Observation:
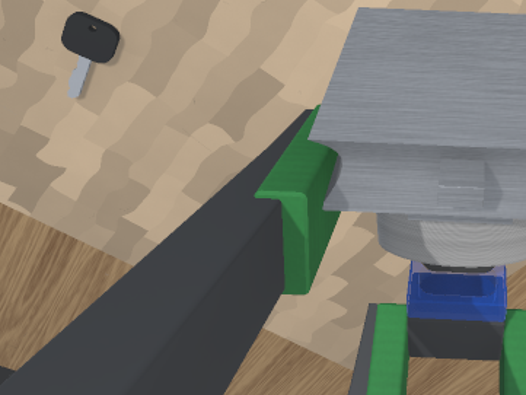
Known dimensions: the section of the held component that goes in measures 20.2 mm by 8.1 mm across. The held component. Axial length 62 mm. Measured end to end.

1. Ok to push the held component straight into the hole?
Yes. It's lined up and straight, so slide it straight in.

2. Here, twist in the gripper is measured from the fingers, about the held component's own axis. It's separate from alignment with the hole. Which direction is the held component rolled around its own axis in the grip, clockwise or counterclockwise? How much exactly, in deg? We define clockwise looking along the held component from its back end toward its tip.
0°
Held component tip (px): [458, 258]
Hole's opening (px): [457, 277]
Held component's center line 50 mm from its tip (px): [464, 111]
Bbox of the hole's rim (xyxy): [418, 260, 497, 295]
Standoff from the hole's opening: 8 mm
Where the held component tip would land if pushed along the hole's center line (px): [457, 277]
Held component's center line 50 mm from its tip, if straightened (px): [464, 111]
